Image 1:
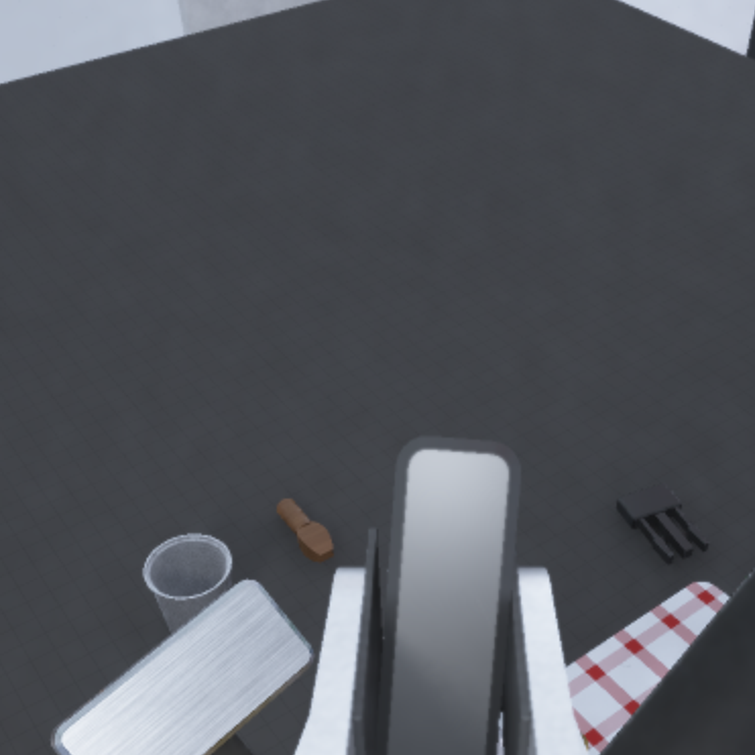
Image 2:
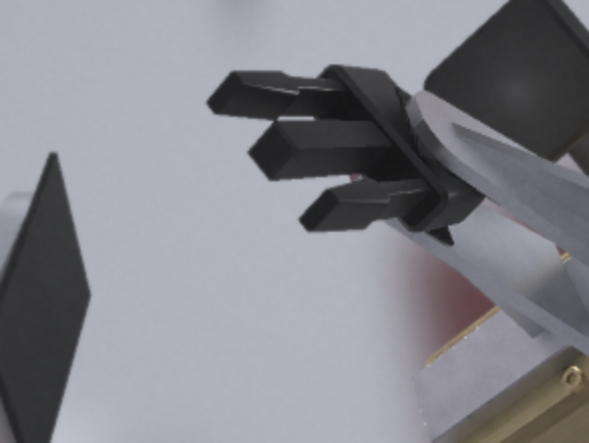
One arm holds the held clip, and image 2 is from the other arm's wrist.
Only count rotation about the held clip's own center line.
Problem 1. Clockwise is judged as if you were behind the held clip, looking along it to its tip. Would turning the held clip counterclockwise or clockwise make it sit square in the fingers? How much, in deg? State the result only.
Counterclockwise, 4°
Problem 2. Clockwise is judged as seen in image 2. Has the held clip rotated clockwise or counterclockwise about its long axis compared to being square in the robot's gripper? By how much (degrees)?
Counterclockwise, 4°
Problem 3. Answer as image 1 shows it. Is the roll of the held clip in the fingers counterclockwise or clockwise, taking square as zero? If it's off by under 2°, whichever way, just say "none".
Clockwise
